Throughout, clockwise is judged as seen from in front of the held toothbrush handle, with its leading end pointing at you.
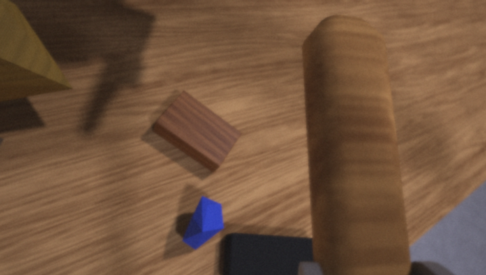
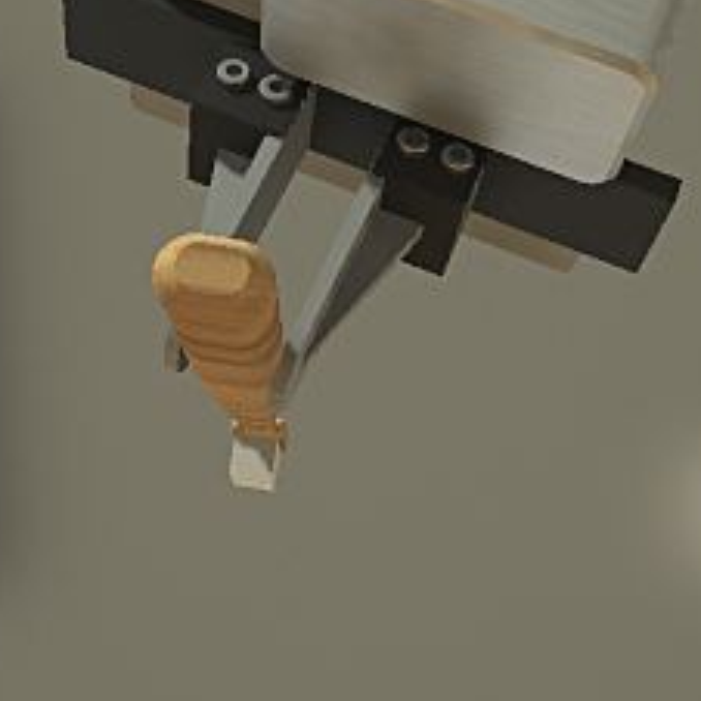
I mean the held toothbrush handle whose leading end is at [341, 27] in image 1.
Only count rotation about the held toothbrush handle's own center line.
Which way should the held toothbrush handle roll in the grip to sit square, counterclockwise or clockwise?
clockwise
